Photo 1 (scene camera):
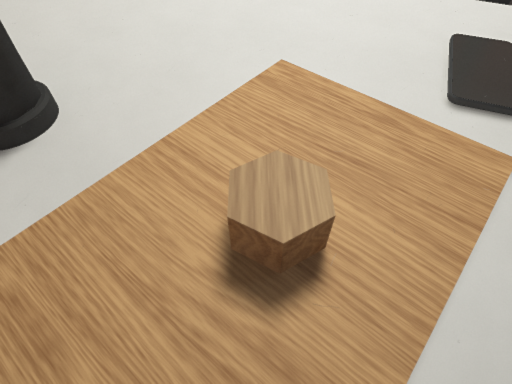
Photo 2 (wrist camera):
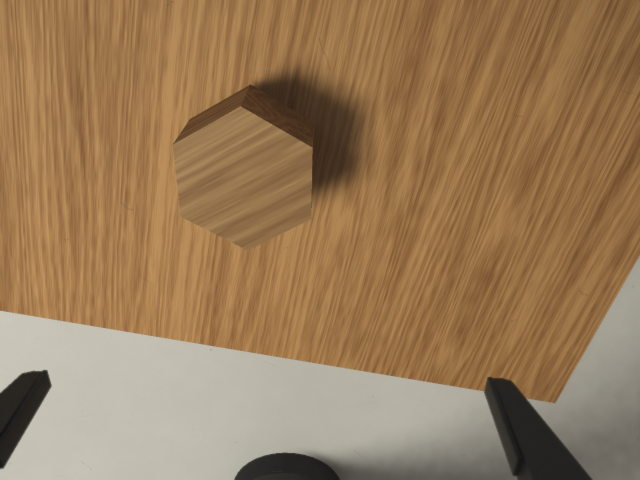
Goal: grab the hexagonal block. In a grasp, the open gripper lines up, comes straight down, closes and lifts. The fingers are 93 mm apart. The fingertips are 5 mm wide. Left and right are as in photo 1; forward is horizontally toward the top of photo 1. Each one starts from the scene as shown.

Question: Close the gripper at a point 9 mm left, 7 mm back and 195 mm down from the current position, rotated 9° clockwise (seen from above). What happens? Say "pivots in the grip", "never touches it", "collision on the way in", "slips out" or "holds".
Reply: collision on the way in

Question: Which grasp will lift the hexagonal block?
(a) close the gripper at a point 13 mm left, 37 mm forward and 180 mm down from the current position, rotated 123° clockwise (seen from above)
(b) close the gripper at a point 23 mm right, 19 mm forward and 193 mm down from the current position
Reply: (a)

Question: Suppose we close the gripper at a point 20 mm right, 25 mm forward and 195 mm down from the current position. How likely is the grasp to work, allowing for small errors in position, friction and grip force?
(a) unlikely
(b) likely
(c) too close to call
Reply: a
